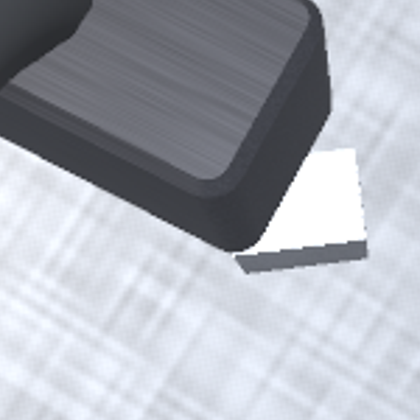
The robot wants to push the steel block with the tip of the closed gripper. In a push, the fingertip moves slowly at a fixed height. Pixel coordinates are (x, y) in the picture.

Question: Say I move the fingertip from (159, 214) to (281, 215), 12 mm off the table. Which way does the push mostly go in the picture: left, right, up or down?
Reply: right

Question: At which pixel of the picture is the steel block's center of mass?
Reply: (297, 213)

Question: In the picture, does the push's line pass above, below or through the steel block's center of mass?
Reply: Through it

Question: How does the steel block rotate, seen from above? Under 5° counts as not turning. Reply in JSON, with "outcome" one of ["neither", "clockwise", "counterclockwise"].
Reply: {"outcome": "neither"}
